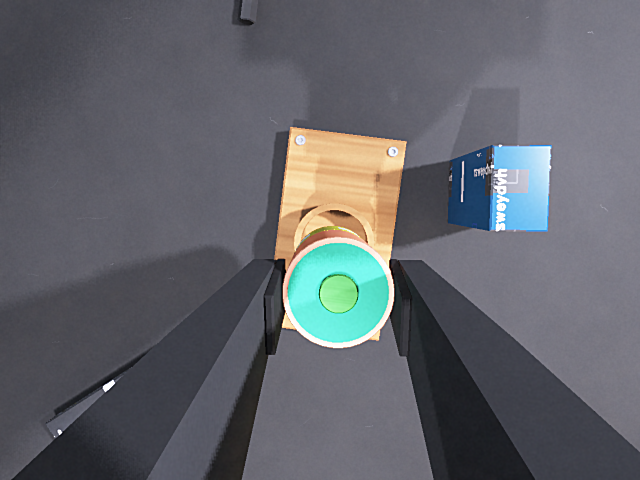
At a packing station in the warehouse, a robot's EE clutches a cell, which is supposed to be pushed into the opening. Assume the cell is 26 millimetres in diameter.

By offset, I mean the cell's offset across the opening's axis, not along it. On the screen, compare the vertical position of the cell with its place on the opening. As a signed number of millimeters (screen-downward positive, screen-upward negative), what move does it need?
-3.4 mm
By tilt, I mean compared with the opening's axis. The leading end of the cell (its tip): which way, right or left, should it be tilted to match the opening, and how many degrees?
Right, 2°
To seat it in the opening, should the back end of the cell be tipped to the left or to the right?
left
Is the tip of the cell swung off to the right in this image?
No.
